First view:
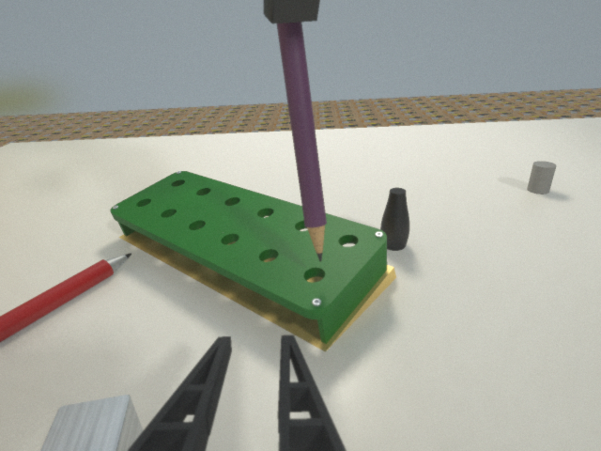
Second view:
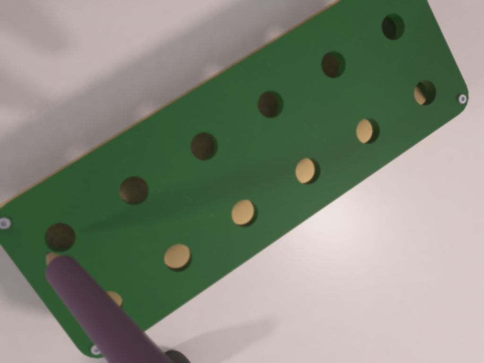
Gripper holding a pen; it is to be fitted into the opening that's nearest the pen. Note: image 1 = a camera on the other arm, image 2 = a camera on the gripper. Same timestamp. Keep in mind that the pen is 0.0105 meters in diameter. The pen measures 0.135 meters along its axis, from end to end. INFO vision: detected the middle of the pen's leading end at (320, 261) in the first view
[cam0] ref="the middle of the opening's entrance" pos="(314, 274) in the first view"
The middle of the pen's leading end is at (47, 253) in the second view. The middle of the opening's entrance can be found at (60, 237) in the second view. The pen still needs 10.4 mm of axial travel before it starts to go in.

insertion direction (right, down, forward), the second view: [-0.27, -0.09, 0.96]
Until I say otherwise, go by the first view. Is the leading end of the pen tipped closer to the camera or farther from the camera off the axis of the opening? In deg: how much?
closer, 19°
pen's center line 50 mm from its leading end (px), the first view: (307, 157)
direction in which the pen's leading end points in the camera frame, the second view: [-0.55, -0.19, 0.81]
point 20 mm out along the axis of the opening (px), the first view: (309, 243)
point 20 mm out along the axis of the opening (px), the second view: (56, 249)
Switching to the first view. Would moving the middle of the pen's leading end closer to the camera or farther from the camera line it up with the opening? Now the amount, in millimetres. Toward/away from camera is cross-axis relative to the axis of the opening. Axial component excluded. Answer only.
farther, 2.6 mm
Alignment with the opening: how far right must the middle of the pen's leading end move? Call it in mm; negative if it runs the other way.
-4.1
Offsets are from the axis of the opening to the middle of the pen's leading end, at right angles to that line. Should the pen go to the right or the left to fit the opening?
It should go to the left.
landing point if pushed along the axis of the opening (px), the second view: (49, 246)
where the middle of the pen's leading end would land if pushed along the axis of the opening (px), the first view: (323, 277)
